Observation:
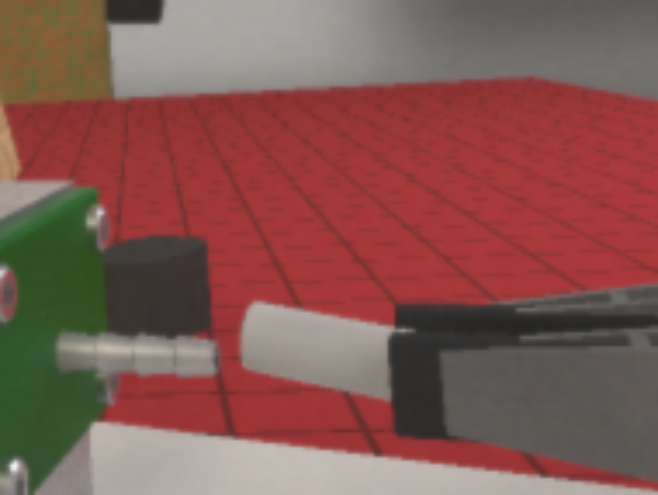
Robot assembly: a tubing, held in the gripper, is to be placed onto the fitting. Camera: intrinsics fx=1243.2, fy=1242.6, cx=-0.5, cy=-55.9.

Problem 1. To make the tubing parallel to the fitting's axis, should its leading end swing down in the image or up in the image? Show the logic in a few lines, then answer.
Leading end at (250, 335)
10 mm back along its center line: (323, 350)
If it were straight, that would be at (326, 338)
The difference has a component of 12.2 px down in the image
At about 7.94 px/mm, that's 12.2 / 7.94 = 1.5 mm
Its tail end leans asin(1.5 / 10) = 9° that way, so its leading end points up in the image
Final answer: Down

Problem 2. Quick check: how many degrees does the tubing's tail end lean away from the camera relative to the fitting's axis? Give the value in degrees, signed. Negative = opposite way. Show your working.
If it were straight, the tubing would be seen about 80° from end-on
It's seen about 73° from end-on
Its tail end leans 80 - 73 = 7° closer to the camera, so its leading end points farther from the camera
Final answer: -7

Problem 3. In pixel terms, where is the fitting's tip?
(216, 357)

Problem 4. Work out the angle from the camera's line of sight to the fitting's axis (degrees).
79

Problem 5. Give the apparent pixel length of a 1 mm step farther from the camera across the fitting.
1.5

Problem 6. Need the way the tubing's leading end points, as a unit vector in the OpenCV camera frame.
[-0.86, -0.03, 0.50]

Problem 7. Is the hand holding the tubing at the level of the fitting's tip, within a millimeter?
No

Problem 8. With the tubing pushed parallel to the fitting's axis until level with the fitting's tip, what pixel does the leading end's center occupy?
(219, 334)

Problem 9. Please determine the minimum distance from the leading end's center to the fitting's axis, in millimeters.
3.7
